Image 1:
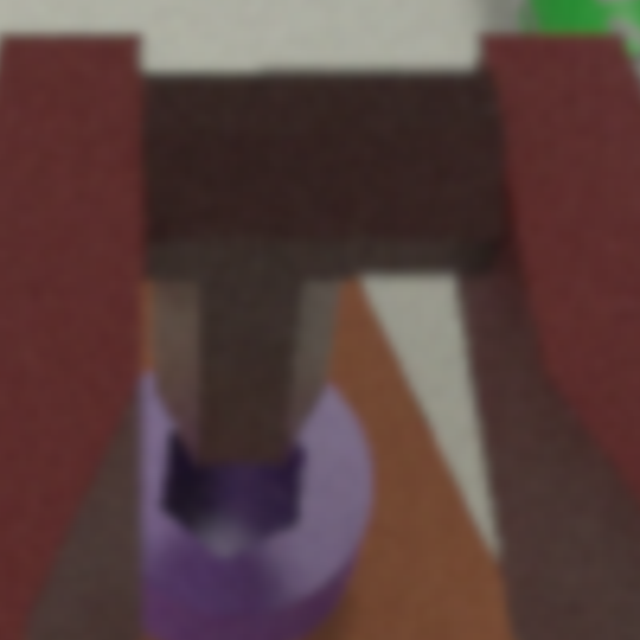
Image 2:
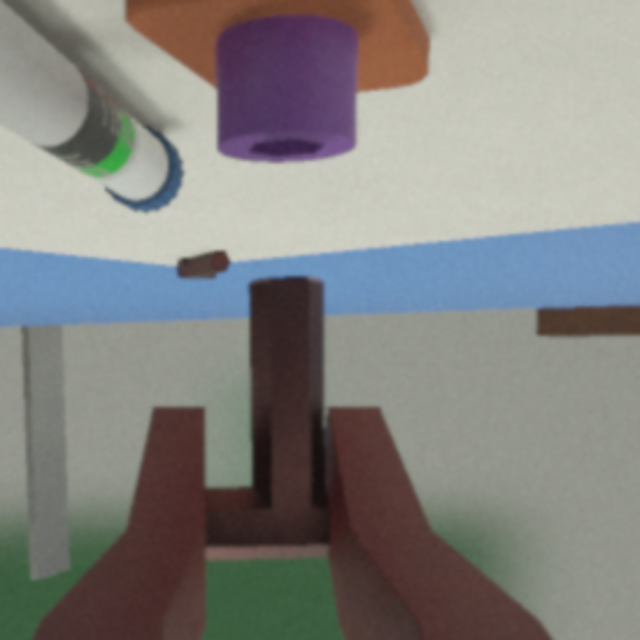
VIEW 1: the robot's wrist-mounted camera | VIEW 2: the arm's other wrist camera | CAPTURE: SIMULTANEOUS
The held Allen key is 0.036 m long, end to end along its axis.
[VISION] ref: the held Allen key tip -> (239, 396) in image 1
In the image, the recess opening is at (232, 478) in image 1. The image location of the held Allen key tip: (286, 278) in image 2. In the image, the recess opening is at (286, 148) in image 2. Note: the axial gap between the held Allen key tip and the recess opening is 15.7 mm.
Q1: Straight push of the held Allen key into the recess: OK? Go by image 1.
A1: Not yet. Twist the held Allen key 22° counterclockwise, as seen from its back end. Then slide it straight in.
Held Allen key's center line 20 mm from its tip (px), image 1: (246, 265)
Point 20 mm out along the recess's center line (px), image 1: (242, 374)
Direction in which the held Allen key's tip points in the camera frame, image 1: [0.02, 0.37, 0.93]
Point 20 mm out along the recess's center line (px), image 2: (285, 312)
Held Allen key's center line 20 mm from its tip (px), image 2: (287, 437)
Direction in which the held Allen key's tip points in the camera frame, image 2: [-0.02, -0.99, -0.14]
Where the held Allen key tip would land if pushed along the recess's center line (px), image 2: (286, 148)
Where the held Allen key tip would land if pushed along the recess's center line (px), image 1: (231, 476)
